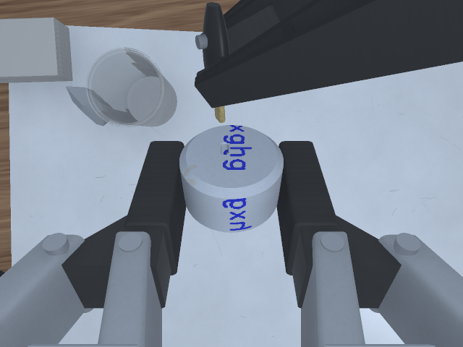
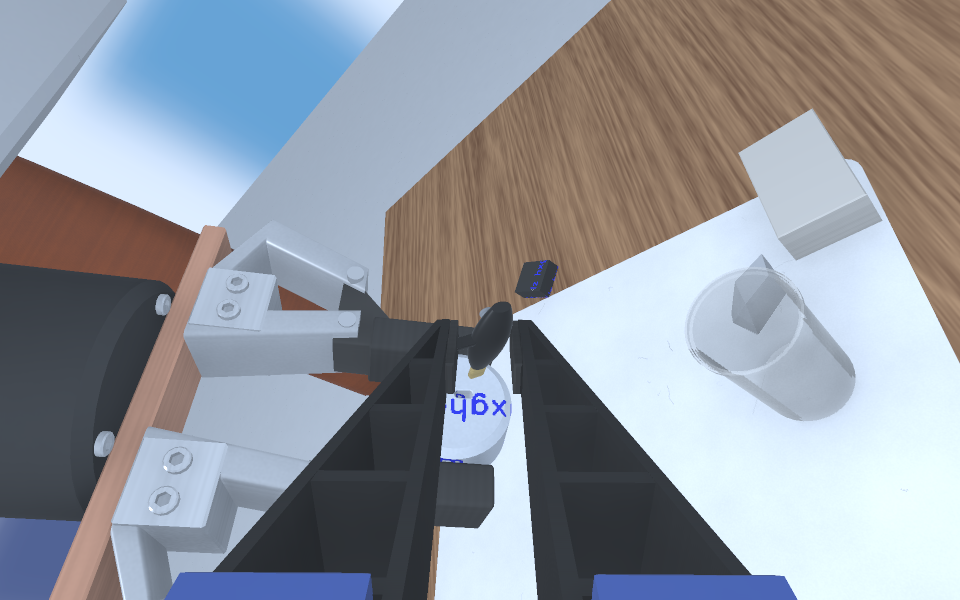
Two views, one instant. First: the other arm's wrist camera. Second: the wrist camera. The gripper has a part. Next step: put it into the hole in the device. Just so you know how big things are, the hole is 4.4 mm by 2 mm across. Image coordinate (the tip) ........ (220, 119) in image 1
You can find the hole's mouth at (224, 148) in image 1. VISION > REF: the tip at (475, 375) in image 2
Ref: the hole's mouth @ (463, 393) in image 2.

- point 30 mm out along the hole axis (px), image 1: (222, 38)
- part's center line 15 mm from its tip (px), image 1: (216, 61)
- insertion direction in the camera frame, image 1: [0.00, 0.69, 0.73]
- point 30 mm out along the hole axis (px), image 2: (470, 326)
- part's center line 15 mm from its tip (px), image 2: (488, 339)
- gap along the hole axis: 7.7 mm
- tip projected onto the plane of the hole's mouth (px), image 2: (473, 390)
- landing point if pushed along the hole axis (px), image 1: (220, 142)

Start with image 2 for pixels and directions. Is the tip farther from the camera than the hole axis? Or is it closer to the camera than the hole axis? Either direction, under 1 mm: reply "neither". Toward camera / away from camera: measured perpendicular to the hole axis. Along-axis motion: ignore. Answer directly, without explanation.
farther

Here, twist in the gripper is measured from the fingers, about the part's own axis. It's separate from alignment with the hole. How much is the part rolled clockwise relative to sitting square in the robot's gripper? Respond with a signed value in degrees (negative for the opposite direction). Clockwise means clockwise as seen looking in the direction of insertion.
-26

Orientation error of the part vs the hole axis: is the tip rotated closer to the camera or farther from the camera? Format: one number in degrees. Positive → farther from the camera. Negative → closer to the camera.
-2

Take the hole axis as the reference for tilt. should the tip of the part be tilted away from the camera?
yes

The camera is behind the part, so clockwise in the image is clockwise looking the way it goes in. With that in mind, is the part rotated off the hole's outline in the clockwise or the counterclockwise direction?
It's rotated off in the counterclockwise direction.

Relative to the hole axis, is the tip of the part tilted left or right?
left

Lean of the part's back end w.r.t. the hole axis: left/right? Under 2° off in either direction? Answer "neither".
right

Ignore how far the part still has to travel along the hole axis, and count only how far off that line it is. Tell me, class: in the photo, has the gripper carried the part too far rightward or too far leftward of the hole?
It has carried it too far rightward.
